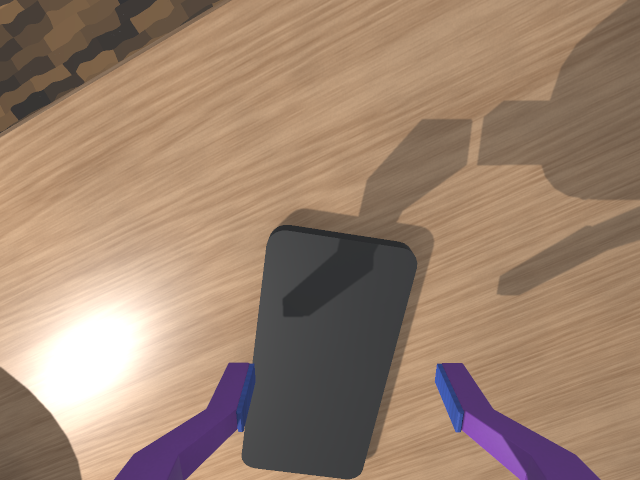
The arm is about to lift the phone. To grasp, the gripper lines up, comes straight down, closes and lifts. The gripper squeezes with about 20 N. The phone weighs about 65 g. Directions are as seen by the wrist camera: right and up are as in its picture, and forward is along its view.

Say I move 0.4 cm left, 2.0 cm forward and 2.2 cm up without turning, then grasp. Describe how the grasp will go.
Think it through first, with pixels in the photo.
Open fingertips: [254, 312] and [414, 312]
Their height above the table: 0.5 cm
Way in: clear.
The fingers overlap it by 0.3 cm from their tips.
Width at the pads: 6.9 cm
Once gripped, the pads press on it about 10° from head-on.
Weight: about 65 g
Center of mass: [320, 365], 3.2 cm horizontally from the middle of where it's gripped
The pads can hold that.
Answer: It's held firmly, and lifts cleanly.

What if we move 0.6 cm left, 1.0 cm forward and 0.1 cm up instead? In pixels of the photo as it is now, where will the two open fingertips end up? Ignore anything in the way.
[247, 361] and [416, 361]
